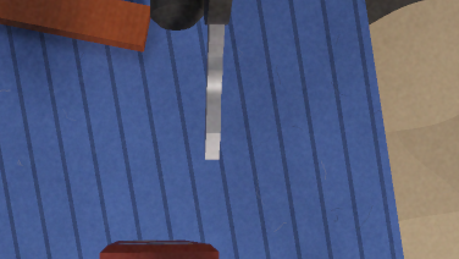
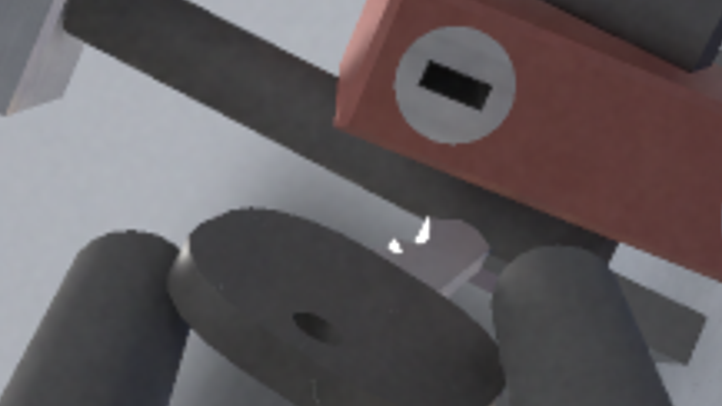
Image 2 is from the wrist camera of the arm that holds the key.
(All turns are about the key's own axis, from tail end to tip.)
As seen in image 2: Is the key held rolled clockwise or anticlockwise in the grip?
clockwise
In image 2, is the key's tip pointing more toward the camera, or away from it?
away
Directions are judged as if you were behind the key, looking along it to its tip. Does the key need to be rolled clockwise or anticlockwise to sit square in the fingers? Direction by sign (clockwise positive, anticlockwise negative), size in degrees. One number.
-26
